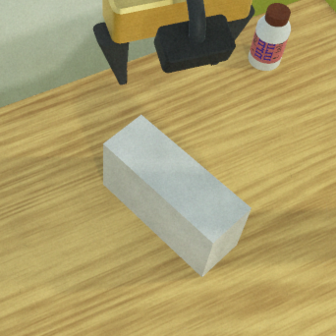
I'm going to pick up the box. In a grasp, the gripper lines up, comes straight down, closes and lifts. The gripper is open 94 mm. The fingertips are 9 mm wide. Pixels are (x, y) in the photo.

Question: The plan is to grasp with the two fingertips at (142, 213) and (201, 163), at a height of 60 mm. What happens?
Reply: It's held firmly, and lifts cleanly.
